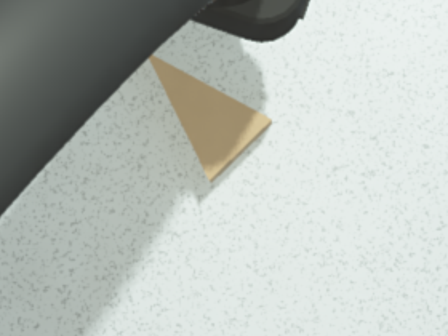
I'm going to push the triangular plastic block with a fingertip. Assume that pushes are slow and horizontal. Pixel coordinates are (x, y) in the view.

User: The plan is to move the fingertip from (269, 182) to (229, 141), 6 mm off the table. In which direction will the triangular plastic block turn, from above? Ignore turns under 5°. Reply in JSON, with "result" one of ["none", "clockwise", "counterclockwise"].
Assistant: {"result": "none"}
